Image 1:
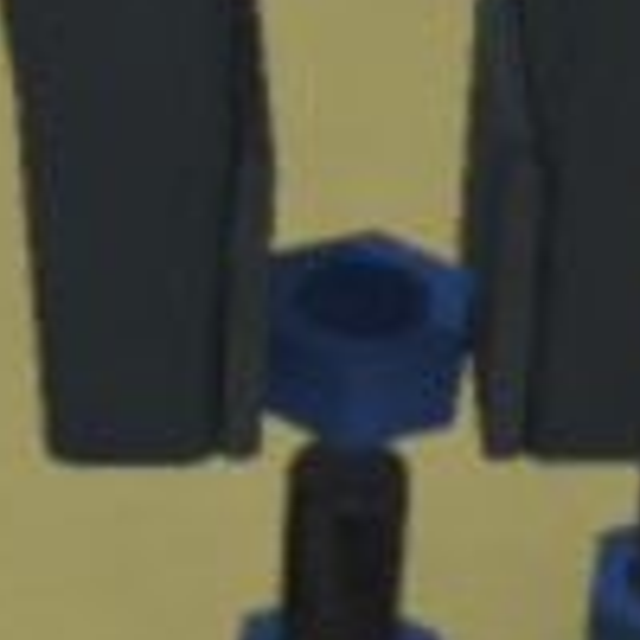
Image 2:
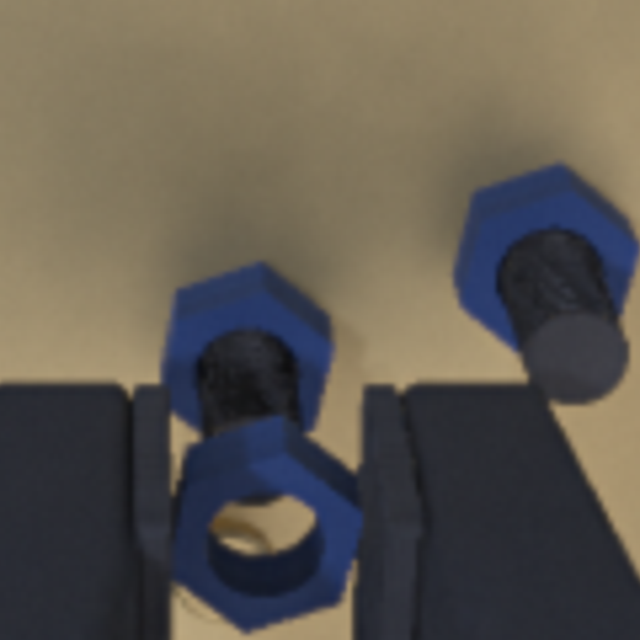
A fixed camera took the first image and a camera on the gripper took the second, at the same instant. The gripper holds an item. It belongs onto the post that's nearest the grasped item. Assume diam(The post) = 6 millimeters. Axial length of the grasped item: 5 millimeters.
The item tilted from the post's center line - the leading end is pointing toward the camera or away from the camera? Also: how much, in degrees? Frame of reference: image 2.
0°
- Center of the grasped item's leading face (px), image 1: (357, 385)
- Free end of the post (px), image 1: (348, 468)
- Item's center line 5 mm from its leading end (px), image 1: (363, 299)
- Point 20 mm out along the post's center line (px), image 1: (371, 122)
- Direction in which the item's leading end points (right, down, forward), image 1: [0.00, 0.76, 0.65]
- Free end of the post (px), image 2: (254, 463)
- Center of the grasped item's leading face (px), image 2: (261, 502)
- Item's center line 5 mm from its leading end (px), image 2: (265, 545)
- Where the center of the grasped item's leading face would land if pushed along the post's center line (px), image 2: (257, 462)
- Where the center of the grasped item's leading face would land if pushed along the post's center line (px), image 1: (352, 467)
